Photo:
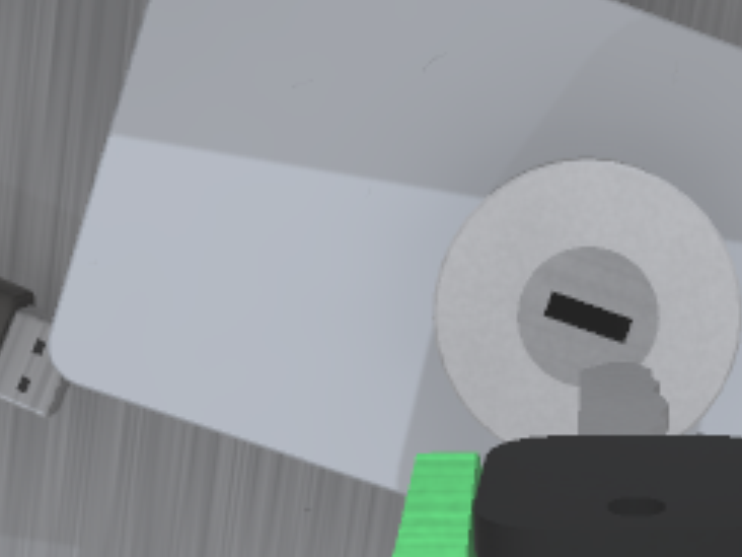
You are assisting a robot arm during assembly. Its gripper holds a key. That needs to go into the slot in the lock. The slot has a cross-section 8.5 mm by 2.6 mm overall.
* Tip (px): (622, 373)
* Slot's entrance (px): (588, 317)
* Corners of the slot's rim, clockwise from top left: (552, 290), (633, 319), (624, 344), (543, 315)
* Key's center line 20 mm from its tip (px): (627, 430)
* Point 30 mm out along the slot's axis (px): (593, 366)
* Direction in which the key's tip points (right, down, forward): [-0.03, -0.25, 0.97]
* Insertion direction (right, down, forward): [-0.04, -0.18, 0.98]

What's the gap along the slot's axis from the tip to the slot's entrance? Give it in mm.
Can't tell exactly from nearly end-on: about 0 to 14 mm. A side view would help.
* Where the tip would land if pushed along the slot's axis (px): (620, 364)
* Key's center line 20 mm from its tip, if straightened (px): (631, 414)
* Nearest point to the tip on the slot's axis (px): (589, 325)

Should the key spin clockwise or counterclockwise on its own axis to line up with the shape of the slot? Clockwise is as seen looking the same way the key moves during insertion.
Clockwise

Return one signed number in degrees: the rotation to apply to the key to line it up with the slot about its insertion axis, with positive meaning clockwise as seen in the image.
20

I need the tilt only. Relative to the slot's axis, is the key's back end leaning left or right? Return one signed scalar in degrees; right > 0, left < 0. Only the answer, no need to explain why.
-1

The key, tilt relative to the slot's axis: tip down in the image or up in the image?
Up

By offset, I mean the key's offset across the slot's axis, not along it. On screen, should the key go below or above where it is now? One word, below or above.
above
